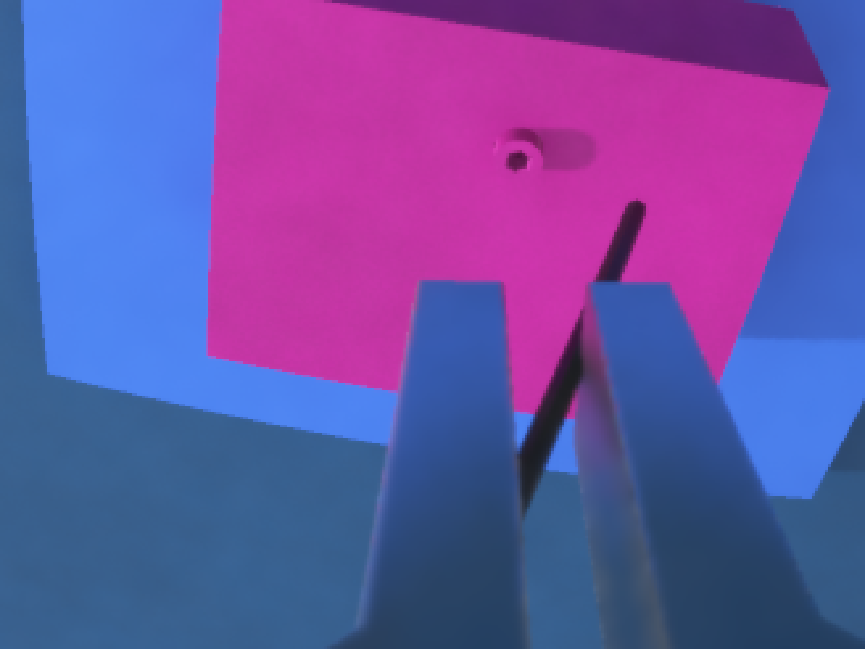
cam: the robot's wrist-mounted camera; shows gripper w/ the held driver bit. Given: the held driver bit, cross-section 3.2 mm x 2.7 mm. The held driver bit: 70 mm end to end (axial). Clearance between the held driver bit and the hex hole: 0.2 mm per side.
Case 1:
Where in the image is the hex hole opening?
(518, 161)
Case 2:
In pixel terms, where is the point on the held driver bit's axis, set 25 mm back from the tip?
(604, 288)
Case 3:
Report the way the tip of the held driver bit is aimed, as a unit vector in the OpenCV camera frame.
[0.33, -0.27, 0.91]
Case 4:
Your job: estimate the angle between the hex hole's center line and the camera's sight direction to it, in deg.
32 degrees
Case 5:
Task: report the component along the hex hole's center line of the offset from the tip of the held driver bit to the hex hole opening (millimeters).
10.4 mm
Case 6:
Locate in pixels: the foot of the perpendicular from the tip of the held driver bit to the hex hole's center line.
(516, 200)
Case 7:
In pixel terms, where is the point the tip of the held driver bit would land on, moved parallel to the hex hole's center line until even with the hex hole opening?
(632, 169)
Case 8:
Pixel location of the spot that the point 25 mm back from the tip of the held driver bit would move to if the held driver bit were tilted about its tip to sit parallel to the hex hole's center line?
(648, 321)
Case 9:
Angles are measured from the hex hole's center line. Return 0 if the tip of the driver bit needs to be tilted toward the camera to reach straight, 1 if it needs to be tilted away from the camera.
0
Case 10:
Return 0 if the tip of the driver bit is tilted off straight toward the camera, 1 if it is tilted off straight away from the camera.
1
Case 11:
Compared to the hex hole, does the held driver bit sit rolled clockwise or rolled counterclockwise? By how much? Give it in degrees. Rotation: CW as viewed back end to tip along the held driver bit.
Hard to tell from this view: probably between 6 degrees counterclockwise and 41 degrees counterclockwise. I'd look again from closer, or from another side.
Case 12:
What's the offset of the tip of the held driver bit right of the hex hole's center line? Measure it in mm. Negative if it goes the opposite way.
17.2
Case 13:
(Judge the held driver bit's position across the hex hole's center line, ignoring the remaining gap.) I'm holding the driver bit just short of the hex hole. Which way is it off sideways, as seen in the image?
Right.
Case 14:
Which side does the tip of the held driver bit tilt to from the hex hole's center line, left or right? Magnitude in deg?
Right, 13 degrees
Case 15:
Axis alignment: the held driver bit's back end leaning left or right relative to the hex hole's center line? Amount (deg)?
Left, 13 degrees
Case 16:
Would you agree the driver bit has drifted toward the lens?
No
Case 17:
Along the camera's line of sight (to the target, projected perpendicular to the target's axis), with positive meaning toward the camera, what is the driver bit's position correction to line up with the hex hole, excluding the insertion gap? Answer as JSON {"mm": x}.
{"mm": 2.1}
